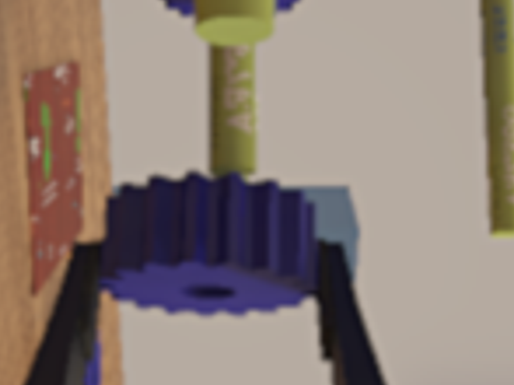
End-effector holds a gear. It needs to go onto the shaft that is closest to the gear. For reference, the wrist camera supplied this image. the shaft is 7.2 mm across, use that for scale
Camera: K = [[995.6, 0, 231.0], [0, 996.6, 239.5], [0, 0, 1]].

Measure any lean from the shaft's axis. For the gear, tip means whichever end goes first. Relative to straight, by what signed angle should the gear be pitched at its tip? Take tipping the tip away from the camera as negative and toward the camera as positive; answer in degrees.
+8°

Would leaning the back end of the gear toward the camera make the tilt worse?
Yes

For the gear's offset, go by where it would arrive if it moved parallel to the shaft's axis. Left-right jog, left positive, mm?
-3 mm

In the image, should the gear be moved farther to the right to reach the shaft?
Yes

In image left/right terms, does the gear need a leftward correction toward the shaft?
No
